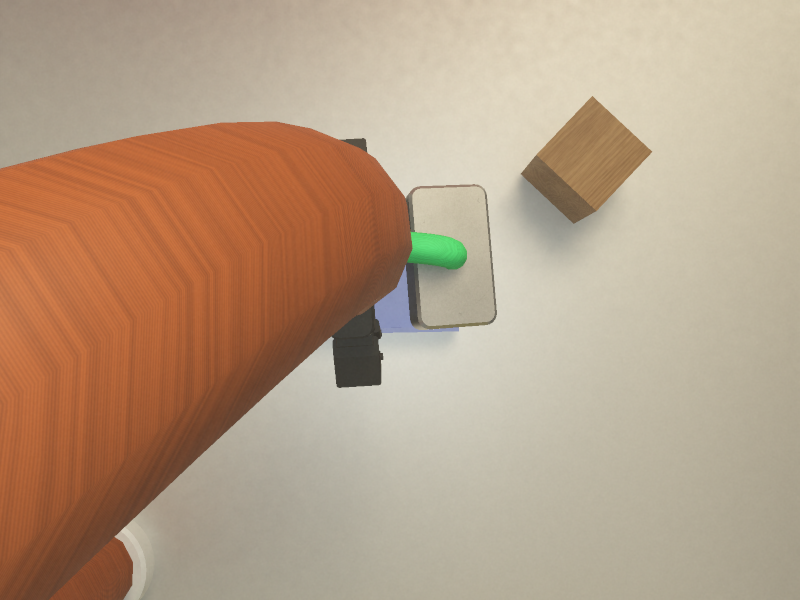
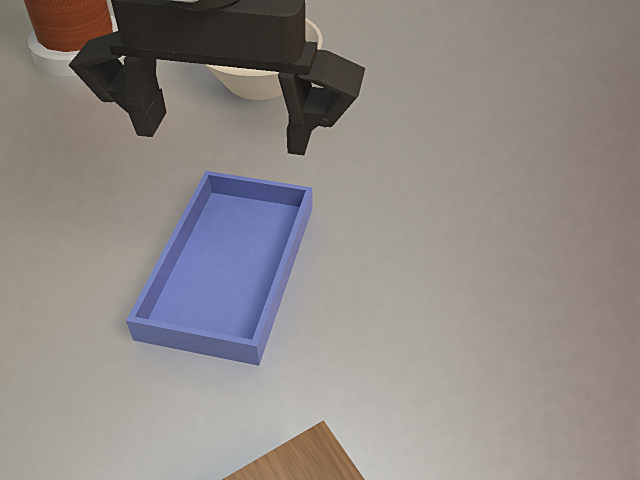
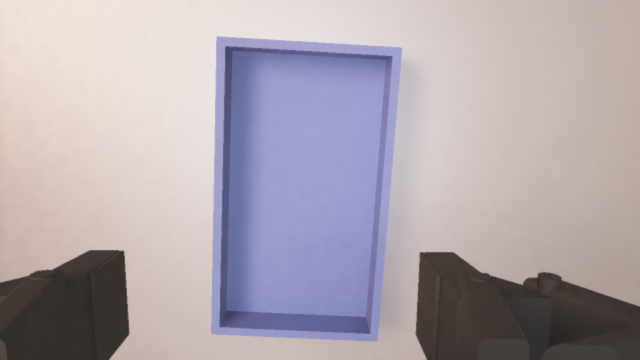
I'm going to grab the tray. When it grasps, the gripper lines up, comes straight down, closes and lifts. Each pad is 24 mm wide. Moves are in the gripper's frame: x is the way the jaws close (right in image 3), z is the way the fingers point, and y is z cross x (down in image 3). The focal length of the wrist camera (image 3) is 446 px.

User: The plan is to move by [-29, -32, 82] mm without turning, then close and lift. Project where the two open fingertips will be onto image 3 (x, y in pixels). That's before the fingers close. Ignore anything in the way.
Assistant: [131, 146] and [310, 147]

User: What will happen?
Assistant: The fingers miss it, and close on air.
